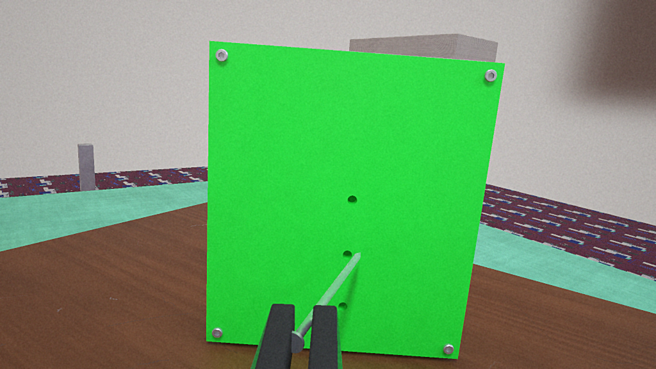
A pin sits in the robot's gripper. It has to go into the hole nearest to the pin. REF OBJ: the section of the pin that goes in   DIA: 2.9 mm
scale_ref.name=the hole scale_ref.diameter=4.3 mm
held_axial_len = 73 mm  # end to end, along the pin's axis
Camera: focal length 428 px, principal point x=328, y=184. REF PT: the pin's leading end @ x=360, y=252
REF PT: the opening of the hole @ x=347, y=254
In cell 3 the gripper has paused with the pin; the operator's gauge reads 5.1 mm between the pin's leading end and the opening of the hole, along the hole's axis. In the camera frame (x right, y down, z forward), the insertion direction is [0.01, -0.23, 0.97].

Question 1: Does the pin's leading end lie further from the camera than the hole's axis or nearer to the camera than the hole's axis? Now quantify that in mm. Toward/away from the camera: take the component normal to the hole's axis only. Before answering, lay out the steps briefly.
Leading end at x=360, y=252, hole at x=347, y=254
Gap along the axis ≈ 5.1 mm
Pushed straight in, it lands at x=359, y=248
Its miss has a component of 4.9 px nearer to the camera
Scale that way ≈ 2.05 px/mm
Offset = 4.9 / 2.05 = 2.4 mm
So: nearer, 2.4 mm
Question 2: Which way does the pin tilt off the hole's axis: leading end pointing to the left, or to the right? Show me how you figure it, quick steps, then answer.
Leading end at x=360, y=252
50 mm back along its center line: x=321, y=305
If it were straight, that would be at x=369, y=310
The difference has a component of 47.7 px to the left
At about 2.99 px/mm, that's 47.7 / 2.99 = 16.0 mm
Its back end leans asin(16.0 / 50) = 19° that way, so its leading end points to the right
So: right
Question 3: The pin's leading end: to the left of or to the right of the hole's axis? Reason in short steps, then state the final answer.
Leading end at x=360, y=252, hole at x=347, y=254
Gap along the axis ≈ 5.1 mm
Pushed straight in, it lands at x=359, y=248
Its miss has a component of 12.7 px to the right
Scale that way ≈ 2.19 px/mm
Offset = 12.7 / 2.19 = 5.8 mm
So: right
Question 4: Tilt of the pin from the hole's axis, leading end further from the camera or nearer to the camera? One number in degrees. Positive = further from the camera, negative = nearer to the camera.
+3
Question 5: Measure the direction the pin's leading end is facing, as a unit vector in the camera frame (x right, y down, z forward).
[0.33, -0.21, 0.92]
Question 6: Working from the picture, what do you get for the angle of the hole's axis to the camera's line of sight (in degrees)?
22°
